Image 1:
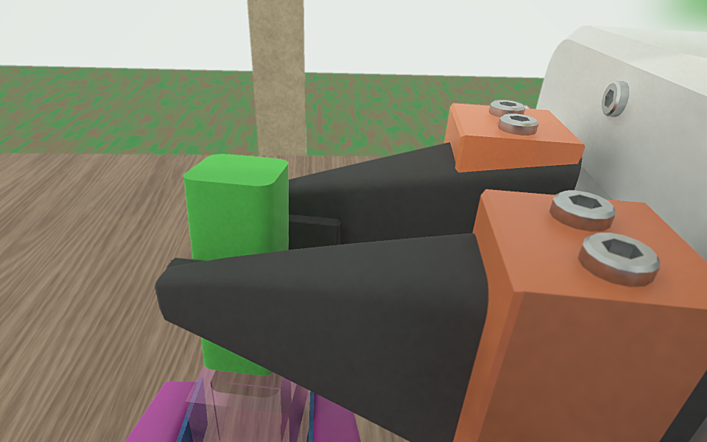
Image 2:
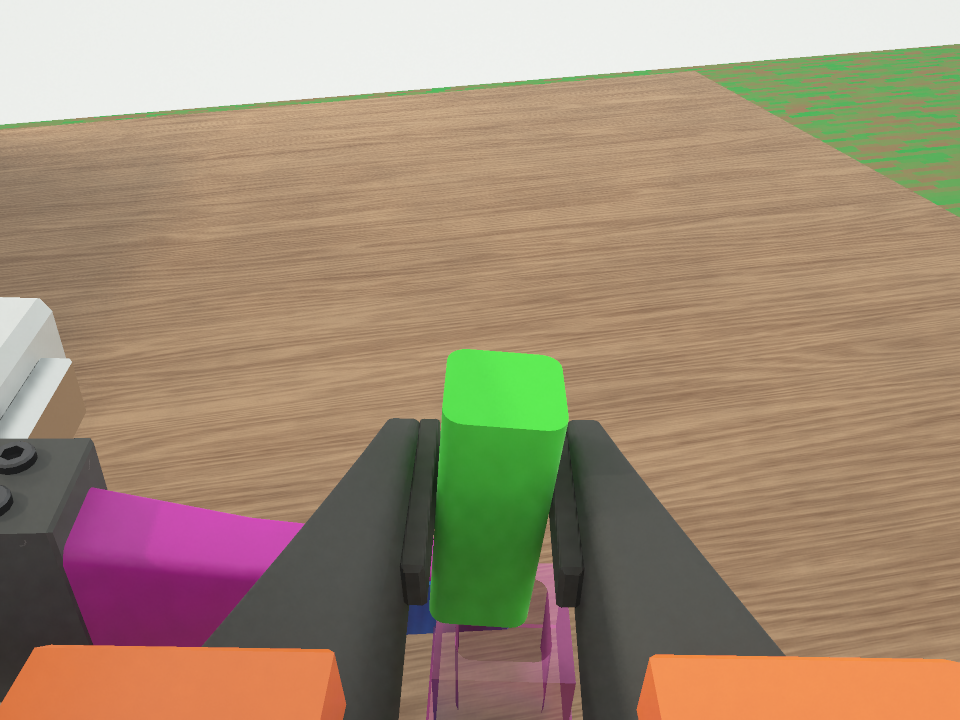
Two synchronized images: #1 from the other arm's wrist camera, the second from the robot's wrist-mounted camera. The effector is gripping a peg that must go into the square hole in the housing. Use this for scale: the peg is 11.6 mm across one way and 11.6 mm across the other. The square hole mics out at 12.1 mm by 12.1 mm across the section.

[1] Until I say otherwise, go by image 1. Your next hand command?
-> Swing the peg's tail end 3° towards the camera, pivoting on its tip. Shift the peg 3.3 mm away from the camera. Then slide it straight in.
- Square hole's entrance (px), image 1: (252, 367)
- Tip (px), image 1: (248, 347)
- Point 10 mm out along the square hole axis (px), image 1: (248, 324)
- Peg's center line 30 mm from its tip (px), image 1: (239, 171)
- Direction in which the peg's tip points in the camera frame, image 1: [-0.06, 0.90, 0.43]
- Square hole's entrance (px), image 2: (503, 617)
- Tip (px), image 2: (479, 582)
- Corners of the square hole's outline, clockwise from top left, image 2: (458, 576), (547, 578), (553, 662), (453, 660)
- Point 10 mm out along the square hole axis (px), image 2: (506, 568)
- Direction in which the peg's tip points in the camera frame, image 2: [-0.08, 0.80, 0.59]
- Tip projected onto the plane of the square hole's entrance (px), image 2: (478, 622)
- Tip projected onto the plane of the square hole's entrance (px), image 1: (251, 382)
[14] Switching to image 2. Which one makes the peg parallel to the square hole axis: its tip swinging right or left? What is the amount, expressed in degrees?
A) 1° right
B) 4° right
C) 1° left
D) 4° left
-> B
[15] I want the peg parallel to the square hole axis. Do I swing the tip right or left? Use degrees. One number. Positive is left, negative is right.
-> -4
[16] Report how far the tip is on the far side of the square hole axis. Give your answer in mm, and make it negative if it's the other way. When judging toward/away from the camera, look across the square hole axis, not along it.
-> -0.9
